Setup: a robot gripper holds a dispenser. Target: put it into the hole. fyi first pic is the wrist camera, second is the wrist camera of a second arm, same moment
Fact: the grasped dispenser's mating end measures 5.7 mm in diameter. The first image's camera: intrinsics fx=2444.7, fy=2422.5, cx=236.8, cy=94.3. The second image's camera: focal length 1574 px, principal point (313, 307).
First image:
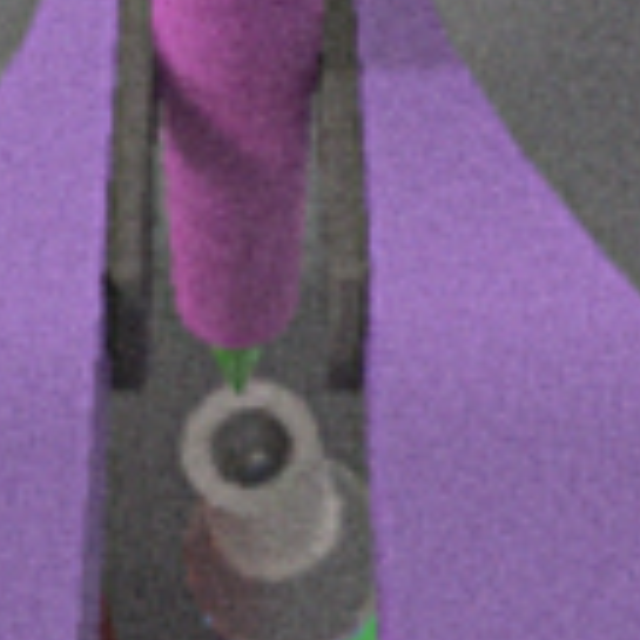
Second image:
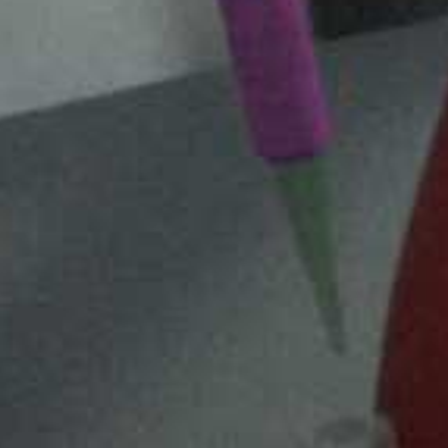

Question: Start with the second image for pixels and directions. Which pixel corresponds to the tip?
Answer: (341, 354)
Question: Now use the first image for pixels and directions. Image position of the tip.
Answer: (237, 387)
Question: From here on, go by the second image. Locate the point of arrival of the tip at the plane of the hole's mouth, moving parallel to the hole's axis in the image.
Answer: (351, 437)
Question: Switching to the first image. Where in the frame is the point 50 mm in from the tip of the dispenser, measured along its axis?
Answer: (237, 150)
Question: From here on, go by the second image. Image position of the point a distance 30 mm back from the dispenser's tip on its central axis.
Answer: (280, 89)
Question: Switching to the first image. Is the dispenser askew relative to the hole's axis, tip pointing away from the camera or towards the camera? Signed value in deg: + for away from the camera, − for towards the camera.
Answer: +2
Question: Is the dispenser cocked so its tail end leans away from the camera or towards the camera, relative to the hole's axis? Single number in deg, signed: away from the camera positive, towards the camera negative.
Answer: -2
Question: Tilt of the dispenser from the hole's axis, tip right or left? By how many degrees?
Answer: Left, 5°
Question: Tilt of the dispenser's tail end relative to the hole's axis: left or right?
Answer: Right
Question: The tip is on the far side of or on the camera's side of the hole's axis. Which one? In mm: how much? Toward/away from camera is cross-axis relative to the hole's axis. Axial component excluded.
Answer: Far side, 1.9 mm
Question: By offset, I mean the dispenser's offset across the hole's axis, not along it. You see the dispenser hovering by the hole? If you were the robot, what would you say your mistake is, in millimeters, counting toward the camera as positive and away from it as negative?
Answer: -1.9 mm
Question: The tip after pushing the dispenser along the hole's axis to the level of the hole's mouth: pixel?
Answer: (249, 423)
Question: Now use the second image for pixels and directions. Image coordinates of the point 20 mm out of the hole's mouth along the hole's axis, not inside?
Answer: (323, 263)
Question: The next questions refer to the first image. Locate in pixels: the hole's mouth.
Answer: (250, 447)
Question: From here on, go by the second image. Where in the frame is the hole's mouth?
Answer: (344, 430)
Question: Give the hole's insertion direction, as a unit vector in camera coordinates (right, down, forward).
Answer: [0.12, 0.92, 0.38]
